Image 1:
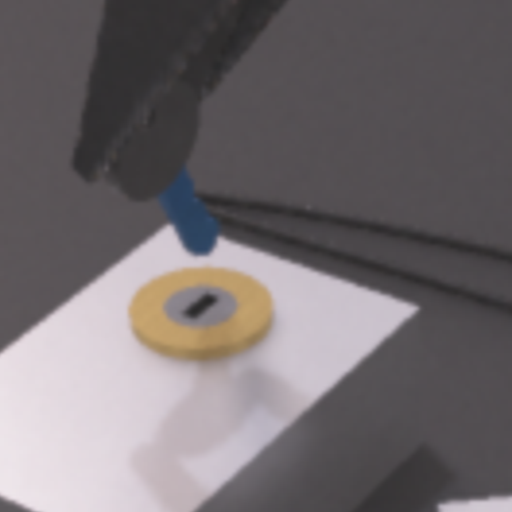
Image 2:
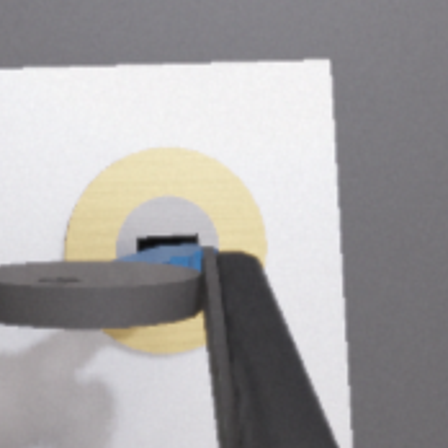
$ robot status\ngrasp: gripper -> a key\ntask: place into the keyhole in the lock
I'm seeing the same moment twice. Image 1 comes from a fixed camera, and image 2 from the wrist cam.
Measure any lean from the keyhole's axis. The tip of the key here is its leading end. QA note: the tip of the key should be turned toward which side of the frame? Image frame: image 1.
Left

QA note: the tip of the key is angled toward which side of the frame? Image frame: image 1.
Right

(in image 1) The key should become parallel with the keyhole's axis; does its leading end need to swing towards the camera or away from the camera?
Towards

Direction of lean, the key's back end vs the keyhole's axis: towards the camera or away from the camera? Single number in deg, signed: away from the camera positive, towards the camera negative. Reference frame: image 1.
-23
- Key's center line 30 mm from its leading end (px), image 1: (159, 153)
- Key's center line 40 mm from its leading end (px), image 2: (64, 298)

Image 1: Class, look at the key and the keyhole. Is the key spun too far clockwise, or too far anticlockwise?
clockwise

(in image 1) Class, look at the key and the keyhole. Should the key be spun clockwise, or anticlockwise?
anticlockwise

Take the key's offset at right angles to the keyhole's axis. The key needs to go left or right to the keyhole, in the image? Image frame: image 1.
Left

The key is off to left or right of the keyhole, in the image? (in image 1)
Right
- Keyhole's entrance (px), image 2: (168, 248)

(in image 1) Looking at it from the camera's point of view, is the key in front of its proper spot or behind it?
behind
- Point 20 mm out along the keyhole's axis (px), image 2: (190, 250)
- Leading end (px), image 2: (198, 256)
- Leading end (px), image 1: (207, 247)
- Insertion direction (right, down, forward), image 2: [-0.20, 0.16, 0.97]
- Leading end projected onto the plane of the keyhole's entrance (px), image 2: (184, 255)
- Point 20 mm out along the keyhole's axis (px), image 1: (193, 211)
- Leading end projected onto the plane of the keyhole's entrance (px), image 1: (211, 302)
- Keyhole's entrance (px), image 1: (200, 306)

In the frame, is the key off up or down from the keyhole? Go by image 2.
down

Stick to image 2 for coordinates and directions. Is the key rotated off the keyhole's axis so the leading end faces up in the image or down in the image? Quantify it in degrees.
Up, 5°

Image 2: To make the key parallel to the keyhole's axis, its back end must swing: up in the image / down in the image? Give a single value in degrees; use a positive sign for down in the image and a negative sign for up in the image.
-5
